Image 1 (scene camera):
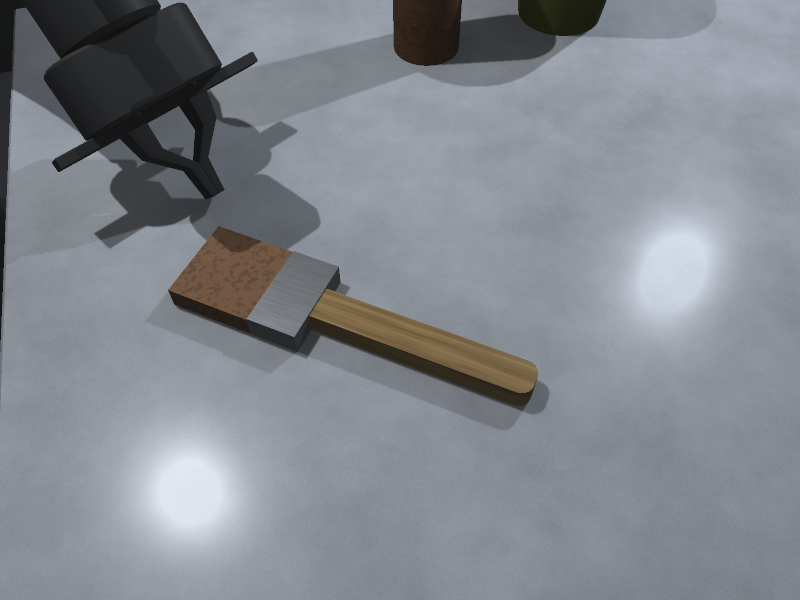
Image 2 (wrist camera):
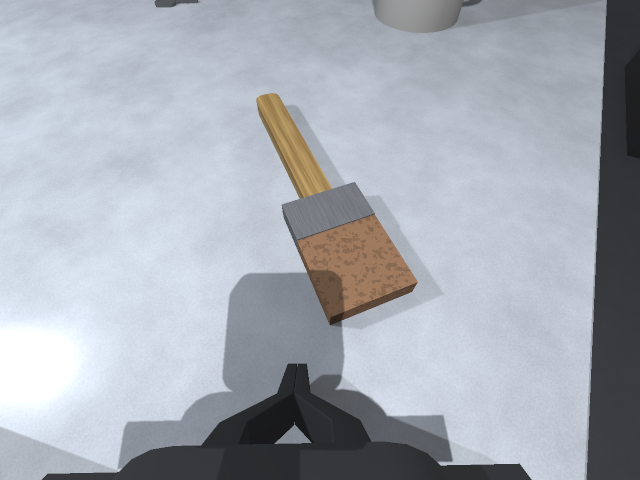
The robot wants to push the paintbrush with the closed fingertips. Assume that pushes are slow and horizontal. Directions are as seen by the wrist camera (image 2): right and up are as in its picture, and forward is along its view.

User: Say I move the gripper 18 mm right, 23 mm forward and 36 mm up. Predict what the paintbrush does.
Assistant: It slides, and turns counterclockwise by about 10° (seen from above).
